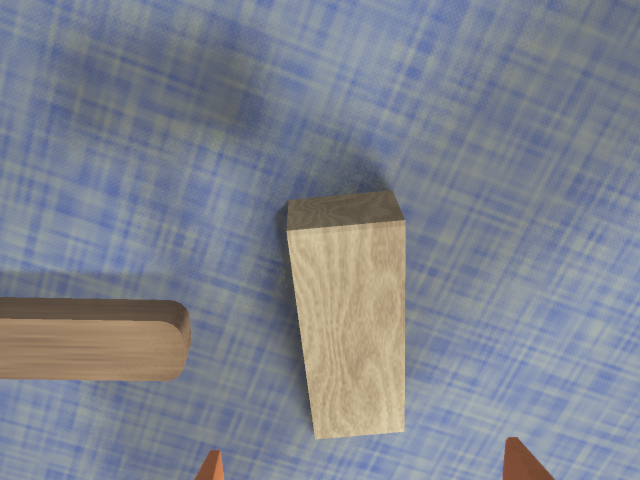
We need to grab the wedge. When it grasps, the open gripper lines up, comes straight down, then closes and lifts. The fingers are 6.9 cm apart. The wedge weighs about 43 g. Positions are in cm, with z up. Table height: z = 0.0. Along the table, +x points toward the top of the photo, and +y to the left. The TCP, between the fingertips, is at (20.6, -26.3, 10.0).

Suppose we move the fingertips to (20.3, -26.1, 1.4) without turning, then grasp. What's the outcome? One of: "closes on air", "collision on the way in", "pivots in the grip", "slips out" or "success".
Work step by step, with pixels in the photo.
Open fingertips: (245, 310) and (431, 303)
Their height above the table: 1.4 cm
Way in: clear.
The fingers overlap it by 0.9 cm from their tips.
Width at the pads: 3.8 cm
Once gripped, the pads press on it head-on.
Weight: about 43 g
Center of mass: (349, 302), 0.1 cm horizontally from the middle of where it's gripped
The pads can hold that.
Answer: success
